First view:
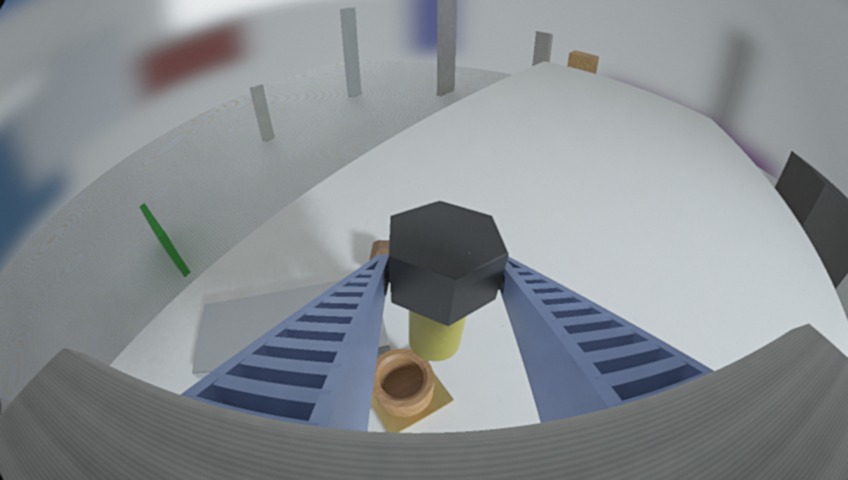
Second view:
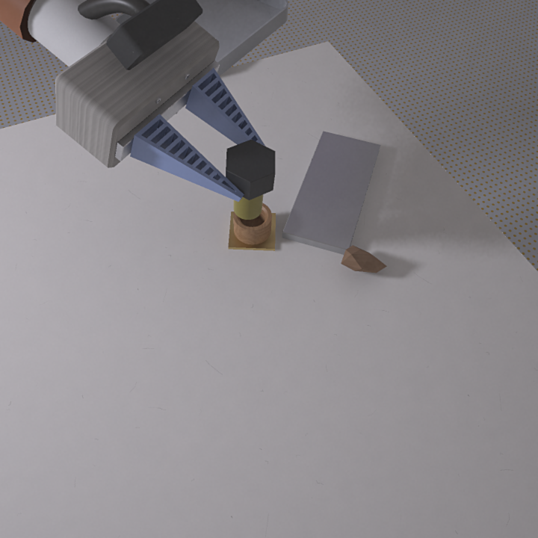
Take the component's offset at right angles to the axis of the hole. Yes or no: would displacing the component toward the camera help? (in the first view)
Yes
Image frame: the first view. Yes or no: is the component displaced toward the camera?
No
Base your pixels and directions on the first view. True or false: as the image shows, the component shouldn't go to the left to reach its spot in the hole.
False
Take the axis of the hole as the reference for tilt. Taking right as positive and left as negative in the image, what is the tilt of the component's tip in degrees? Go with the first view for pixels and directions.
-3°
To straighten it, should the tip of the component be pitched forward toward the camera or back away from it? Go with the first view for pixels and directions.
The tip should be pitched back away from the camera.
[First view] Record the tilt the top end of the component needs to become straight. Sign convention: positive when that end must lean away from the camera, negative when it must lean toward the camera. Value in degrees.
-5°
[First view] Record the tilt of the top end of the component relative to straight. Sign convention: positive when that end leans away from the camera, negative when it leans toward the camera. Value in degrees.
5°
